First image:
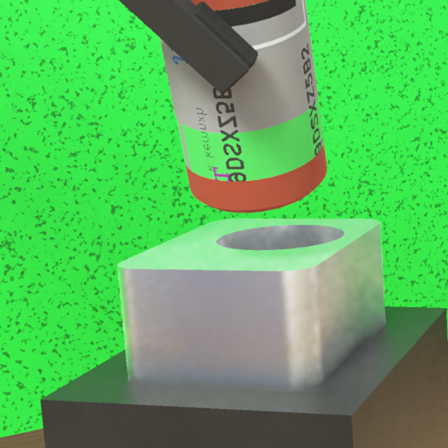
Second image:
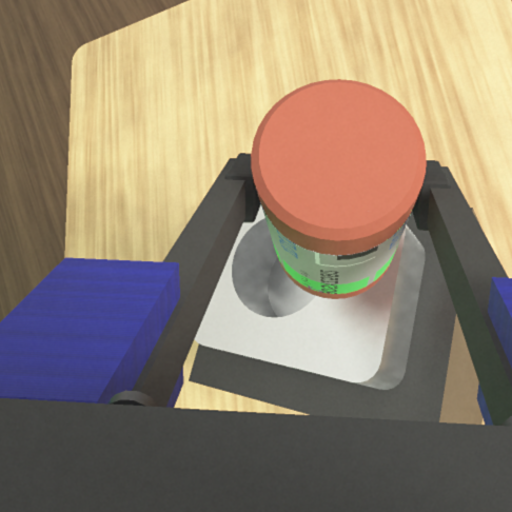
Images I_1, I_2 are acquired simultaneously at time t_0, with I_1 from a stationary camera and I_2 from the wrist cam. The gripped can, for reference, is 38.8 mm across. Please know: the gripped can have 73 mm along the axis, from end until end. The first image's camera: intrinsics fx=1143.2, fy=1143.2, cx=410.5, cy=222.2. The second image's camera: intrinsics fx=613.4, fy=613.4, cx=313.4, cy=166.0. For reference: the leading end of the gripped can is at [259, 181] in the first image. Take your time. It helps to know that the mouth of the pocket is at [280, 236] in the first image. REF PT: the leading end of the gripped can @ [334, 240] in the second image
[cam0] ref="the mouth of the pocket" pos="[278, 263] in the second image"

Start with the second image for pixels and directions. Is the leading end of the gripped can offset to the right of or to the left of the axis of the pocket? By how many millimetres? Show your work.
Leading end at [334, 240], pocket at [278, 263]
Gap along the axis ≈ 21.9 mm
Pushed straight in, it lands at [355, 257]
Its miss has a component of 76.7 px to the right
Scale that way ≈ 2.56 px/mm
Offset = 76.7 / 2.56 = 30.0 mm
Answer: right, 30.0 mm
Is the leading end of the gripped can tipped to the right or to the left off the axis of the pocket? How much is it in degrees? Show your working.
Leading end at [334, 240]
50 mm back along its center line: [337, 187]
If it were straight, that would be at [270, 187]
The difference has a component of 62.7 px to the right
At about 3.66 px/mm, that's 62.7 / 3.66 = 17.1 mm
Its tail end leans asin(17.1 / 50) = 20° that way, so its leading end points to the left
Answer: left, 20°
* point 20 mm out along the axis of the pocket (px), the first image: [276, 173]
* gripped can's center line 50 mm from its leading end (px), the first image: [231, 13]
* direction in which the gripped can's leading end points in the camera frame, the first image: [0.08, 0.86, 0.51]
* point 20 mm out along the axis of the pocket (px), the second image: [255, 249]
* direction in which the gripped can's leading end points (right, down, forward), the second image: [0.02, 0.38, 0.93]
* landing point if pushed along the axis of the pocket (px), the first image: [265, 257]
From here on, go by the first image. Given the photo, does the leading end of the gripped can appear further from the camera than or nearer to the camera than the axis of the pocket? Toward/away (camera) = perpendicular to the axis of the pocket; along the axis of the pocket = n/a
nearer
